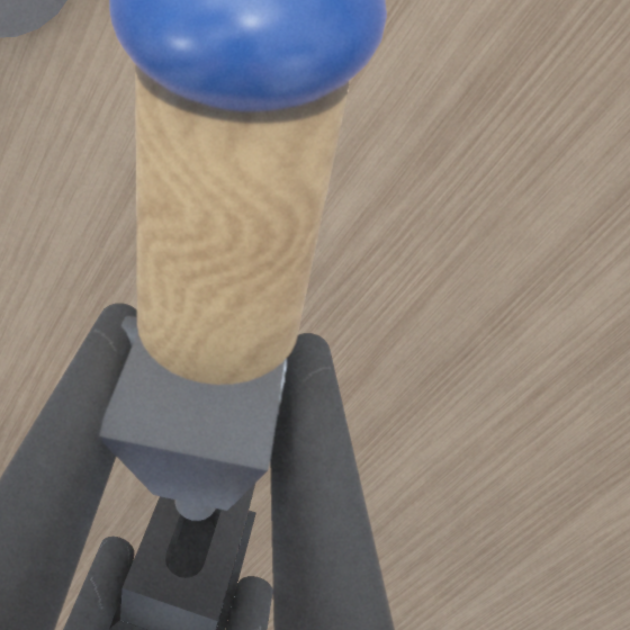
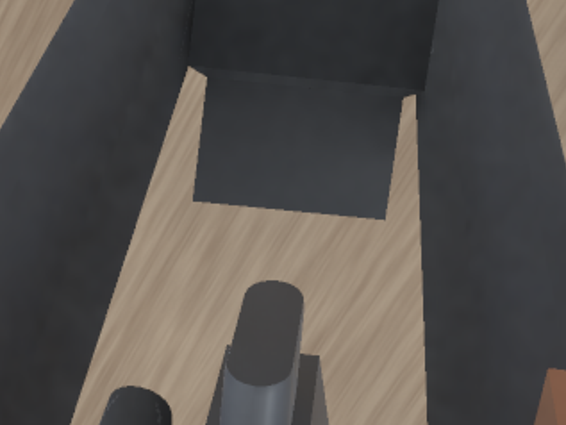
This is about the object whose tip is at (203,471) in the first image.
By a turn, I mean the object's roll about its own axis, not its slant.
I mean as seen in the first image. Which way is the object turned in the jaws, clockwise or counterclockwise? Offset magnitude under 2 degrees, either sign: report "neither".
Clockwise
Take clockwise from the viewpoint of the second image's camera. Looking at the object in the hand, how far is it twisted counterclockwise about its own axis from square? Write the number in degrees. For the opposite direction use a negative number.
4.5
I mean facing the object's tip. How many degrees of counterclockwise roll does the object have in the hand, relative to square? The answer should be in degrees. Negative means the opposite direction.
4.5
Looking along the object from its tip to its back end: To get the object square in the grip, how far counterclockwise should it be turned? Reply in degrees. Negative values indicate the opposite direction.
-4.5
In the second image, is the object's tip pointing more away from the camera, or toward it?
Toward
